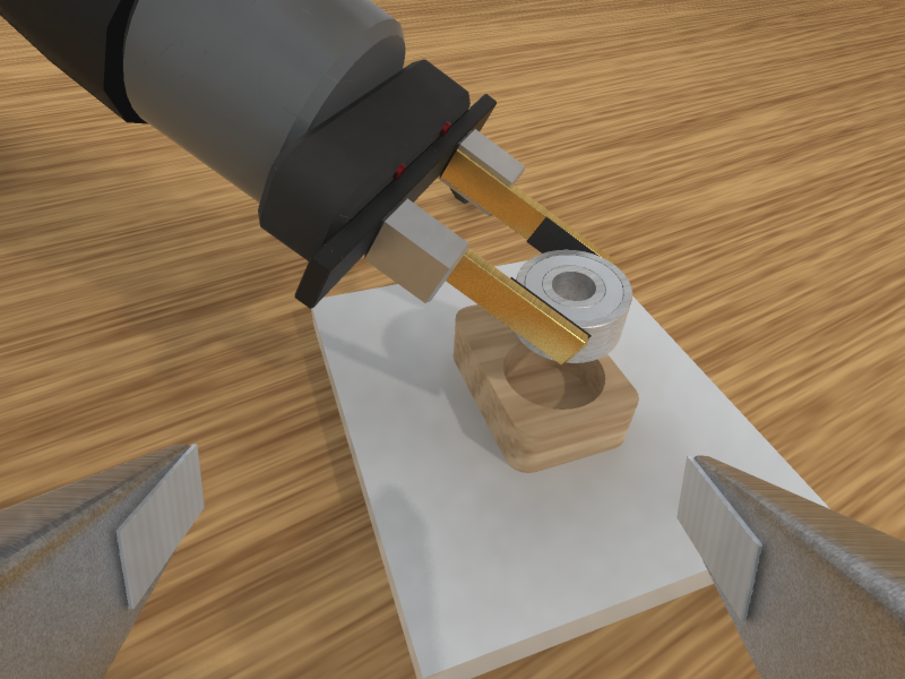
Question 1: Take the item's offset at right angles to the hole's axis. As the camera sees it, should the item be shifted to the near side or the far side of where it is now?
the far side
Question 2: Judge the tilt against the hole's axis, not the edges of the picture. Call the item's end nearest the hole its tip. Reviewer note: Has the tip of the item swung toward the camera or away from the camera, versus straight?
The tip has swung 5° away from the camera.
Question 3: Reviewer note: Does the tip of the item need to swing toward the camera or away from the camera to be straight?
The tip needs to swing 5° toward the camera.
